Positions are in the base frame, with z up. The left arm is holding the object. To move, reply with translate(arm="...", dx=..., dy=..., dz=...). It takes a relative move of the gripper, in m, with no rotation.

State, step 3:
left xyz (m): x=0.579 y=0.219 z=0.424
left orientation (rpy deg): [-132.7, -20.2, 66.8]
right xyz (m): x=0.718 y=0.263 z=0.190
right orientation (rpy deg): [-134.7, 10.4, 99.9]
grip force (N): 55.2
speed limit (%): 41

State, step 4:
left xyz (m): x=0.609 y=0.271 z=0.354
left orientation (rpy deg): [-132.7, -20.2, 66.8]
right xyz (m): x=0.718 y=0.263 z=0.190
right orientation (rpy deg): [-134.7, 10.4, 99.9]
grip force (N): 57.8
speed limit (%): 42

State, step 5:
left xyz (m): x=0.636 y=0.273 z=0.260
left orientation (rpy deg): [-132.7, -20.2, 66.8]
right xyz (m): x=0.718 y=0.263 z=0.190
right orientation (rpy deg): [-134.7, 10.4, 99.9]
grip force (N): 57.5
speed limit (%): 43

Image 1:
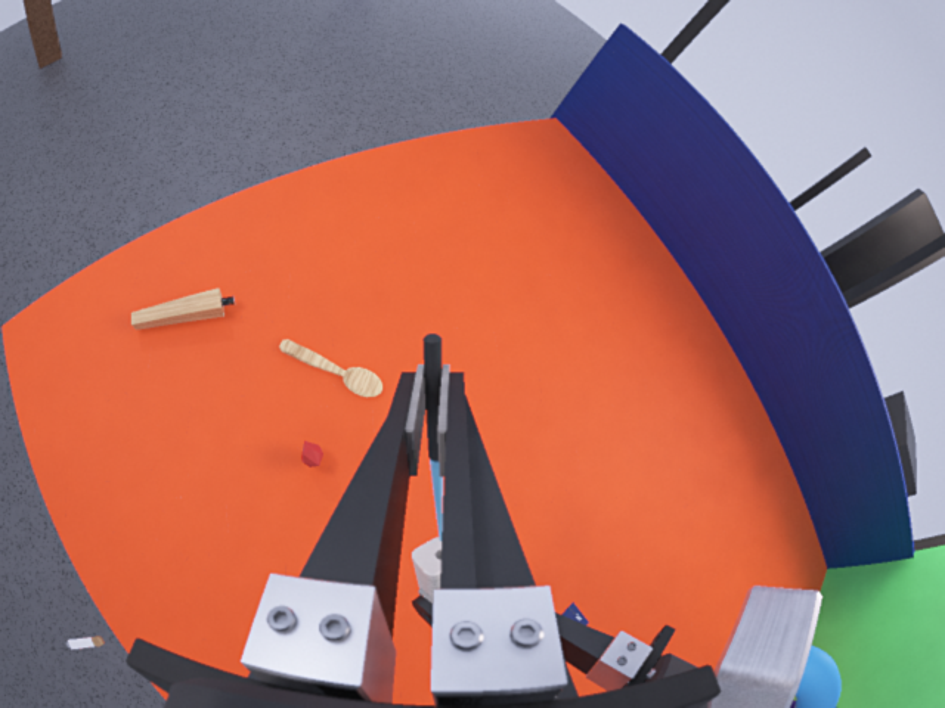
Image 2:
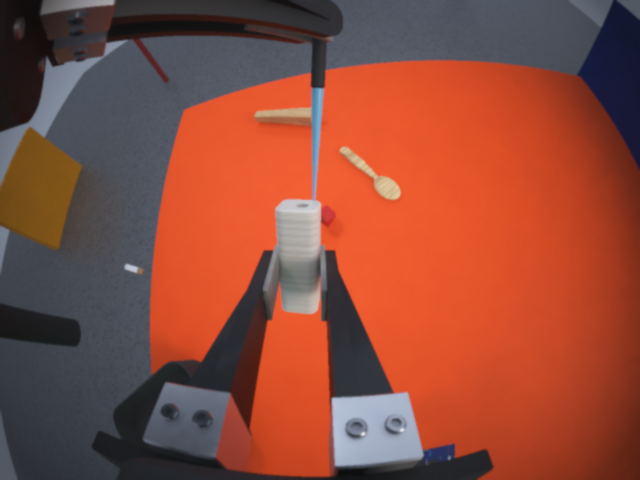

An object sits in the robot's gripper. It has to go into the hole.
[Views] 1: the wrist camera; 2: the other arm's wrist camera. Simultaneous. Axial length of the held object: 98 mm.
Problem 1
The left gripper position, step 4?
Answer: x=0.609 y=0.271 z=0.354
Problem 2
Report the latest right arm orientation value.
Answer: [-134.7, 10.4, 99.9]
